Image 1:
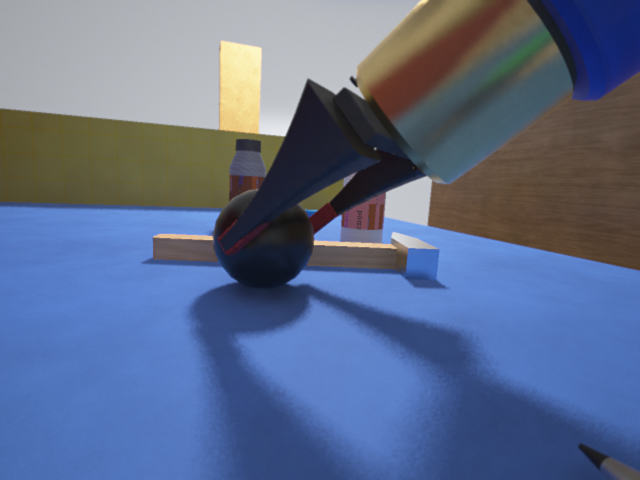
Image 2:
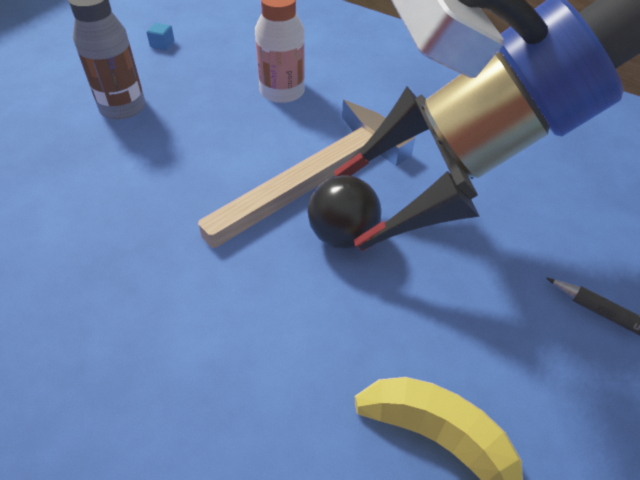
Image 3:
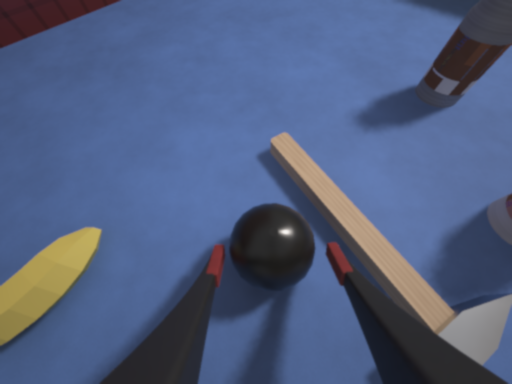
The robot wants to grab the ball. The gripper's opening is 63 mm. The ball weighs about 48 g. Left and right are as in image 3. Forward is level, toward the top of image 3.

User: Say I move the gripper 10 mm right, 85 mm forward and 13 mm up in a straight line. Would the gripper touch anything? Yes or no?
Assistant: No
